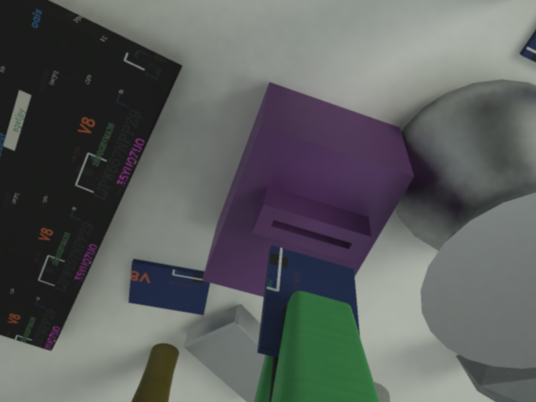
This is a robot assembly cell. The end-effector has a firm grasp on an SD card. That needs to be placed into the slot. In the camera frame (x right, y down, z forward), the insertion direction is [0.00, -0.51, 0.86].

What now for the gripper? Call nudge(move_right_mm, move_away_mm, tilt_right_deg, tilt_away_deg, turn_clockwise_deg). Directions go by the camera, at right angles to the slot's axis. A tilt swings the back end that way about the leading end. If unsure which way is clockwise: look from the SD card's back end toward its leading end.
nudge(-0.1, 0.1, 0, 0, 0)

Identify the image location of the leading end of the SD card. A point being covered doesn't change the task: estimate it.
[312, 259]

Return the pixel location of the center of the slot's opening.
[312, 234]

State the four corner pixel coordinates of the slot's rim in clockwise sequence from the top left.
[273, 219], [352, 243], [349, 249], [270, 226]

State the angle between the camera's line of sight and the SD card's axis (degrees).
44°

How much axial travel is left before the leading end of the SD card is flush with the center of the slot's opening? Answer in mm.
10 mm

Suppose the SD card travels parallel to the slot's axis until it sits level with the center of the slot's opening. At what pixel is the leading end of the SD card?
[312, 234]
